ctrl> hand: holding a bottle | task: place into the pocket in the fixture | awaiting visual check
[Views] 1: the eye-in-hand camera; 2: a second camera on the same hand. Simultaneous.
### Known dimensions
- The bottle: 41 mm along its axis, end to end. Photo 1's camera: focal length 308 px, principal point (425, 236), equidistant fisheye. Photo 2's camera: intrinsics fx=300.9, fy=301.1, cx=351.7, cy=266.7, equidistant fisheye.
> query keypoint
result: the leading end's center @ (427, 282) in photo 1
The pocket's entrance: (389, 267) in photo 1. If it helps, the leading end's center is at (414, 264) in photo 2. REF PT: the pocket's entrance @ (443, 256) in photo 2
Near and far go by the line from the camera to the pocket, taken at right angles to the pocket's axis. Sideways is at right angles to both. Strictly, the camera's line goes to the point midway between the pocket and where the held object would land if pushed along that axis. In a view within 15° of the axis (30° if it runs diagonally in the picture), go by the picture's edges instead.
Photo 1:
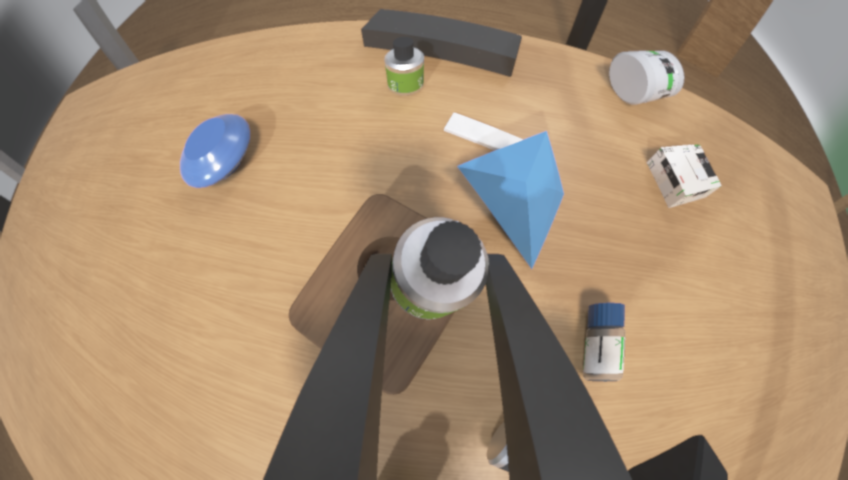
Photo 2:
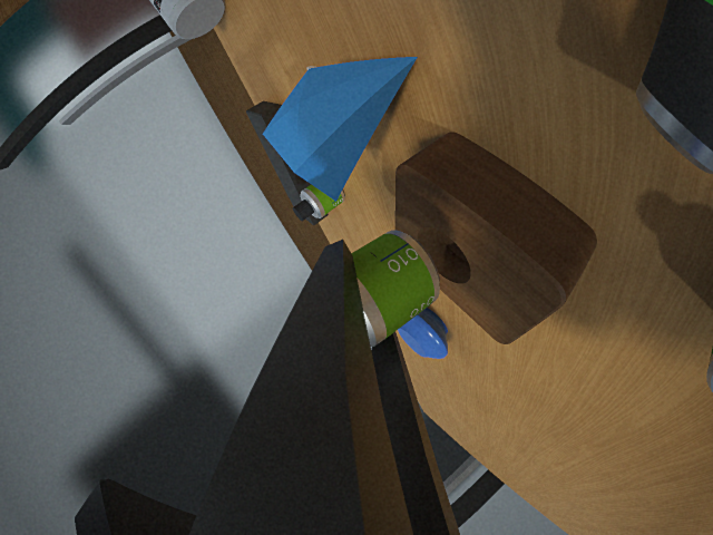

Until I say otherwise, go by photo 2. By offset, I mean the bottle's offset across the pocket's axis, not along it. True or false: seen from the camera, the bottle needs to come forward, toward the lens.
False
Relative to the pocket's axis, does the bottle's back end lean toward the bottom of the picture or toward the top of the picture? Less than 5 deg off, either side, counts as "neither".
up
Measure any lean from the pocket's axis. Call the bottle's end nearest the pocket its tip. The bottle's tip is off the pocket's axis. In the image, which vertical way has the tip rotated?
Down
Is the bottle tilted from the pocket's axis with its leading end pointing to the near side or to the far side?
far side
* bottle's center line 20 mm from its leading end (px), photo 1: (437, 268)
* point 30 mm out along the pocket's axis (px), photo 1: (379, 246)
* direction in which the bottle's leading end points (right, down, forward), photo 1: [-0.15, 0.35, 0.93]
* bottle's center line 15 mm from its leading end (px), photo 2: (379, 288)
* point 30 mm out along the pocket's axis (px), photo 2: (392, 303)
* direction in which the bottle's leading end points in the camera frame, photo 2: [0.81, -0.50, 0.31]
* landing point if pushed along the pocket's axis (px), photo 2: (451, 230)
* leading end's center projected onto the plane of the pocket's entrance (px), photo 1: (427, 291)
